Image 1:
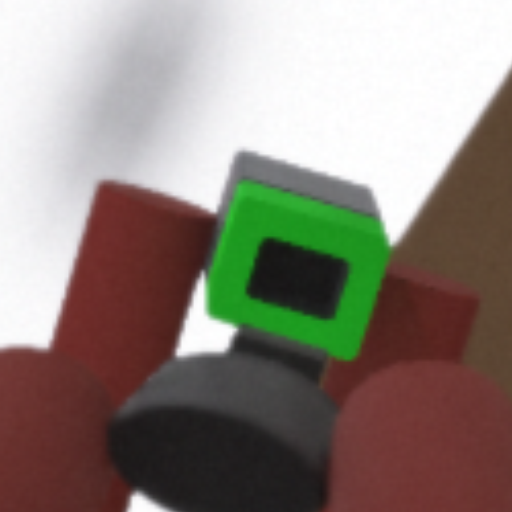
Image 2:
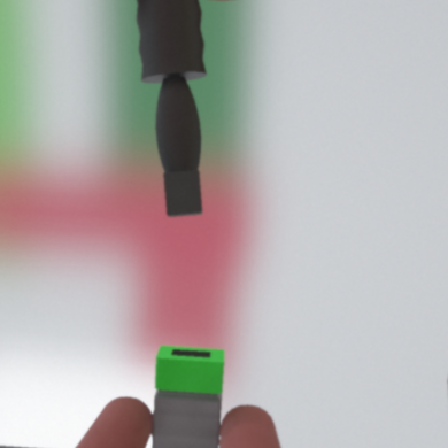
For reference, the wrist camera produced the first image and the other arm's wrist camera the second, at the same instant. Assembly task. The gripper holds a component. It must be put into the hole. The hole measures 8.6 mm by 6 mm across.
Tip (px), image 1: (276, 365)
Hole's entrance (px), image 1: (298, 278)
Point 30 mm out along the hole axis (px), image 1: (313, 371)
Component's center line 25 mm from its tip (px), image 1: (253, 403)
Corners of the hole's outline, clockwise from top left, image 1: (262, 234), (353, 261), (333, 323), (243, 296)
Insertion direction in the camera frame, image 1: [0.01, -0.16, 0.99]
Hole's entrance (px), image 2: (191, 353)
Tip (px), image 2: (184, 215)
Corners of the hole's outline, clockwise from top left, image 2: (172, 348), (211, 351), (210, 358), (170, 355)
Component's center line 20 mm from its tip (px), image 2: (177, 120)
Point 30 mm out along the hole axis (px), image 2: (199, 215)
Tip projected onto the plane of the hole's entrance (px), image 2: (177, 352)
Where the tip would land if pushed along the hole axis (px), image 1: (265, 274)
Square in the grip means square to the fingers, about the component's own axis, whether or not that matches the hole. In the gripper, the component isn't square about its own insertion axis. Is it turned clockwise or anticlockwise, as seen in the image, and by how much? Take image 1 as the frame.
clockwise, 15°
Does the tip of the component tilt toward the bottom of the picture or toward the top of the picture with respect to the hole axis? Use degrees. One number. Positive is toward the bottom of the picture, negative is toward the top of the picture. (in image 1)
10
